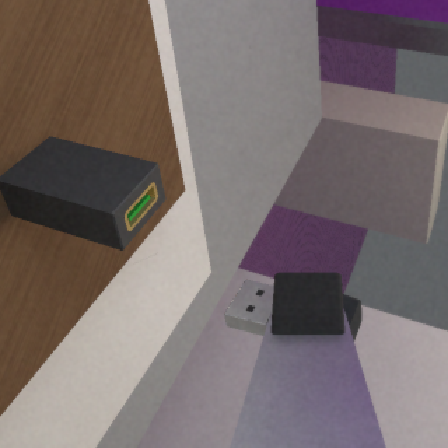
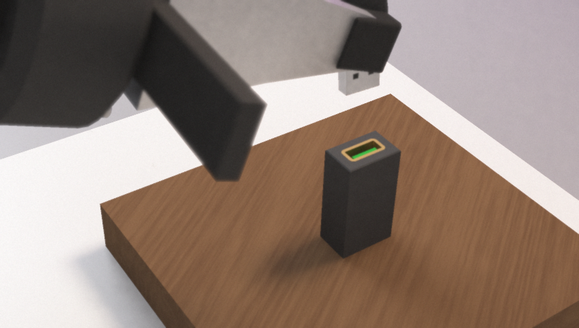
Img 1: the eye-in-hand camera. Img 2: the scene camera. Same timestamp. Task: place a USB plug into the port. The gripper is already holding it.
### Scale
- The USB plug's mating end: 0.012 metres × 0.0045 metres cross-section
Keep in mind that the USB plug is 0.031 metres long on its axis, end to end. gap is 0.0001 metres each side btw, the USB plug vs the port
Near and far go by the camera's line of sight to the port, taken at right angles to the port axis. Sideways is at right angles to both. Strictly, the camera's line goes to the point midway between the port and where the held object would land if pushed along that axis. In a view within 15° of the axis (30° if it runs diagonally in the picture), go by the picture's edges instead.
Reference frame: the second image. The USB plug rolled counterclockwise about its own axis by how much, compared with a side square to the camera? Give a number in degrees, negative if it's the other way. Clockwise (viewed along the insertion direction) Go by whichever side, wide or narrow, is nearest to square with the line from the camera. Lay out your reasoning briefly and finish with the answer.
Across its leading end, its midline runs from [341, 93] to [375, 82]
Square to the camera, that would run from [338, 88] to [379, 88]
So it's rolled about 34° counterclockwise
Answer: 34

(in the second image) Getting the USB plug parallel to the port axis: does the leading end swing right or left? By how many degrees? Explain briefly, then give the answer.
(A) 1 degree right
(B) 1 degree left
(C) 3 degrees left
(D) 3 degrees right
Leading end at [358, 88]
20 mm back along its center line: [359, 25]
If it were straight, that would be at [363, 28]
The difference has a component of 4.3 px left
At about 3.54 px/mm, that's 4.3 / 3.54 = 1.2 mm
Its rear end leans asin(1.2 / 20) = 3° that way, so its leading end points right
Answer: C

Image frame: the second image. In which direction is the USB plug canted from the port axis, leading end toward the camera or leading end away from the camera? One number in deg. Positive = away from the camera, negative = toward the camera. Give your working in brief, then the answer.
If it were straight, the USB plug would be seen about 57° from end-on
It's seen about 62° from end-on
Its rear end leans 62 - 57 = 5° away from the camera, so its leading end points toward the camera
Answer: -5

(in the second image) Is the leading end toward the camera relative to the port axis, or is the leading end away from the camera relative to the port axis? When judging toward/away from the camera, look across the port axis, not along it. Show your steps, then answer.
The second image: leading end at [358, 88], port at [363, 149]
The first image: leading end at [236, 302], port at [141, 206]
Let g be the gap along the axis, d the offset away from the second image's camera, and s the offset to the right in the second image
s ≈ -3.0 mm
In the second image it looks 18.1 mm out along the axis: 0.8 g + 0.6 d = 18.1
In the first image it looks 16.3 mm across the axis (down is positive): -0.98 d - 0.18 s = 16.3
Solving: g = 34.7 mm, d = -16.1 mm
Answer: toward

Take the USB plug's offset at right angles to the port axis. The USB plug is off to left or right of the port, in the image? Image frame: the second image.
Left

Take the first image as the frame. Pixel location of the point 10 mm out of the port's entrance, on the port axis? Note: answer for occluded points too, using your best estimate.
[172, 214]

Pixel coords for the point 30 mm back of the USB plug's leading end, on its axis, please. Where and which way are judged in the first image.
[350, 330]

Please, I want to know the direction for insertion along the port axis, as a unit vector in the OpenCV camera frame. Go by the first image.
[-0.93, -0.19, 0.31]

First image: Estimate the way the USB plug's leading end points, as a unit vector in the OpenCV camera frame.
[-0.93, -0.10, 0.36]

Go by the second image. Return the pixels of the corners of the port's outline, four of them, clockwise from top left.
[344, 152], [373, 140], [382, 147], [352, 159]

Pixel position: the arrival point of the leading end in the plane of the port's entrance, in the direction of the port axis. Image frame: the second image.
[351, 179]

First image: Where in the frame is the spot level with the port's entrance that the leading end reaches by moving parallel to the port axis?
[121, 265]

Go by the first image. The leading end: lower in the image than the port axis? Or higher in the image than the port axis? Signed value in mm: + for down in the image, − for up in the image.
16.3

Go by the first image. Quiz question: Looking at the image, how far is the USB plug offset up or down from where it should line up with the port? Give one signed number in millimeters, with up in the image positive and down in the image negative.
-16.3 mm
